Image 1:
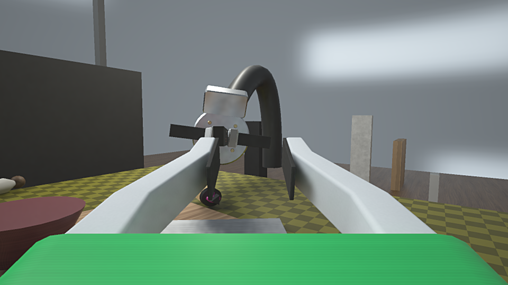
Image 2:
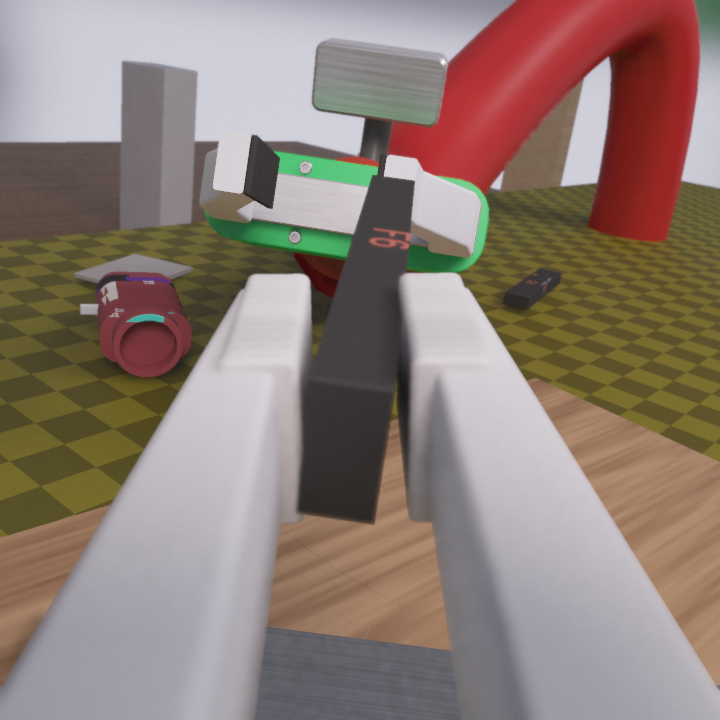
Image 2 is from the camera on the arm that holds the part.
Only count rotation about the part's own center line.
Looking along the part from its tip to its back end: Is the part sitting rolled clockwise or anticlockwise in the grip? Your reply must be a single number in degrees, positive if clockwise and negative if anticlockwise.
-7
